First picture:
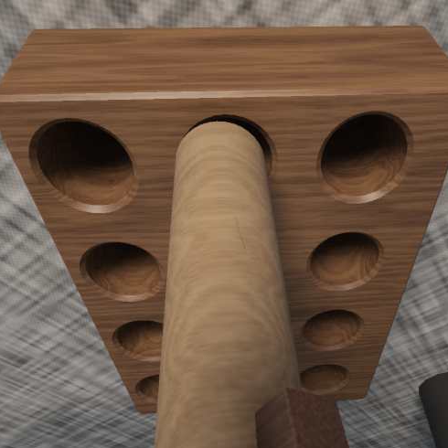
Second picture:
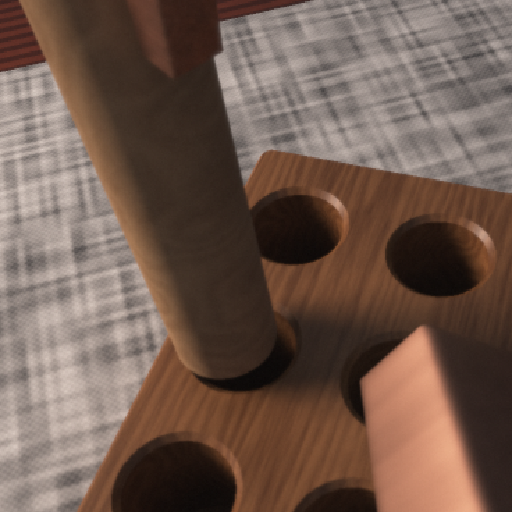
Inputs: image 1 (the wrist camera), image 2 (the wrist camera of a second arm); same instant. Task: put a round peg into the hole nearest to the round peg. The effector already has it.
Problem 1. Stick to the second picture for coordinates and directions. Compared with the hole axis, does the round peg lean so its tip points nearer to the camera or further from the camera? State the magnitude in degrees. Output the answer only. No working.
1° nearer
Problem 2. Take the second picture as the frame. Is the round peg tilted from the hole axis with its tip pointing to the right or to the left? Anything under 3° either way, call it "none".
none
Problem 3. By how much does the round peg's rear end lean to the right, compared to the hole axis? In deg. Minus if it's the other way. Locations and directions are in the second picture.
-1
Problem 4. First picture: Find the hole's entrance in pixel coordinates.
[228, 165]
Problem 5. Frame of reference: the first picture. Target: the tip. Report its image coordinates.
[221, 166]
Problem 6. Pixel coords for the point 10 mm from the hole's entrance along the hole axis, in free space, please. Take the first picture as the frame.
[229, 182]
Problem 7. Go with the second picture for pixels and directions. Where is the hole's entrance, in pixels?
[243, 342]
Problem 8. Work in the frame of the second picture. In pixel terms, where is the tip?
[226, 335]
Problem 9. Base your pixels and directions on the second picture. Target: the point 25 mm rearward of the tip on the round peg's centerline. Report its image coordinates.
[208, 281]
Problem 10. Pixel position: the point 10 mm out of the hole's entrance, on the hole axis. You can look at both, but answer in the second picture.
[238, 324]
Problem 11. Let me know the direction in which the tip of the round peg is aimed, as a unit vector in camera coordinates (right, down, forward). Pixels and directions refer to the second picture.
[0.07, 0.57, 0.82]
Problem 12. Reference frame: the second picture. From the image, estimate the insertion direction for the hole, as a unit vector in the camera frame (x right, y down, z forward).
[0.05, 0.55, 0.83]
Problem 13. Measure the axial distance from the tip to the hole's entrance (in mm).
6
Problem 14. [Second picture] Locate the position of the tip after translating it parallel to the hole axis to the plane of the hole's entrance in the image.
[229, 346]
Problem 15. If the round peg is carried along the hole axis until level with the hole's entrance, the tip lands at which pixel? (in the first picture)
[220, 156]
